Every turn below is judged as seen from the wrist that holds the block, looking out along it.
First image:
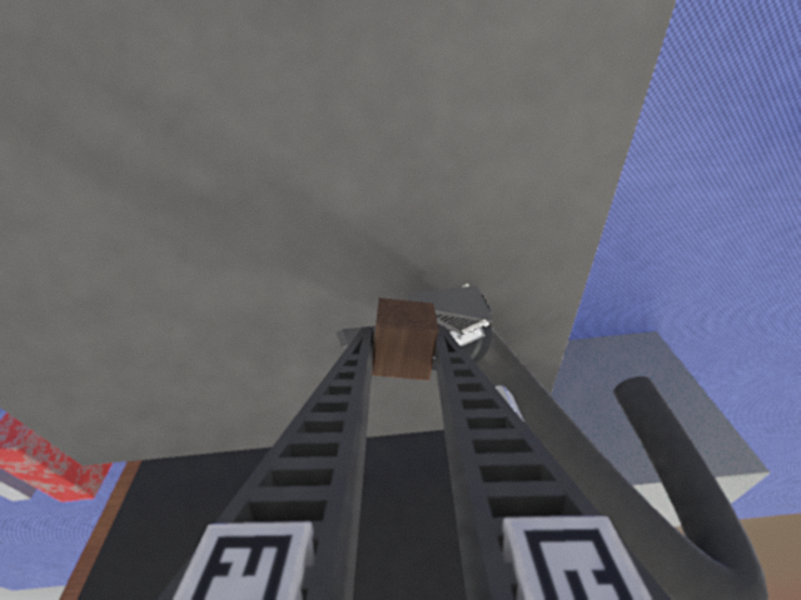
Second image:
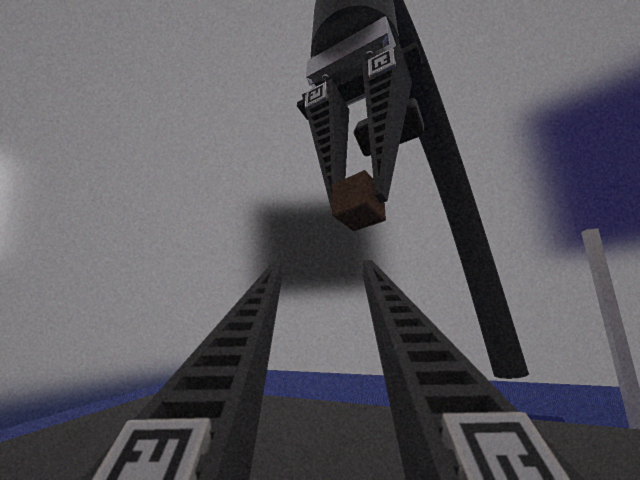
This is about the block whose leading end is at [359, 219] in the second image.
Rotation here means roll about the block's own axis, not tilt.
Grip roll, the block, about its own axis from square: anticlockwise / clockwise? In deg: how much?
8° clockwise
